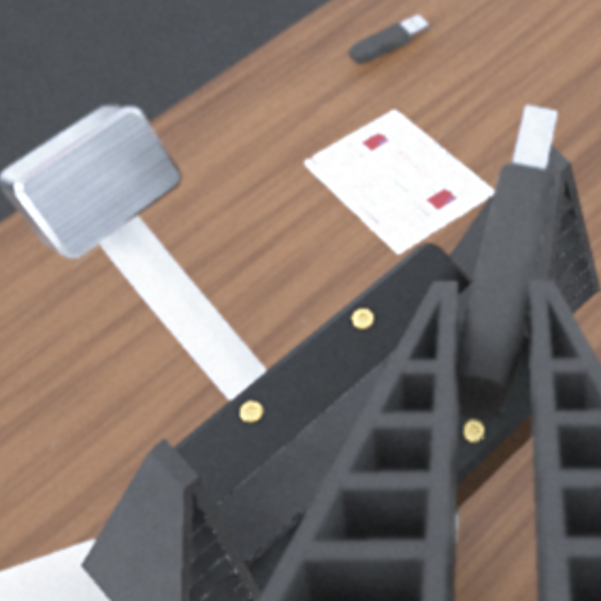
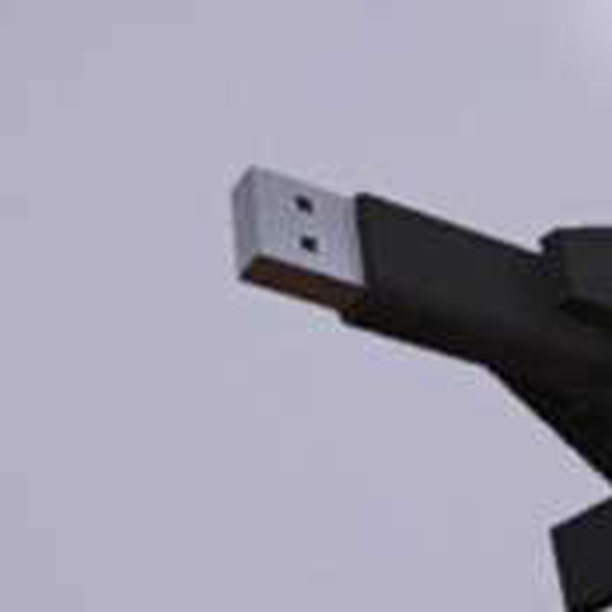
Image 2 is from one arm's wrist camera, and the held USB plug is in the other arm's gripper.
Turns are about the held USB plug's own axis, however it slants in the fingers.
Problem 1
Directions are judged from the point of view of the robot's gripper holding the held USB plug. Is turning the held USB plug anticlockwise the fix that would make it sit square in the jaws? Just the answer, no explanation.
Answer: yes
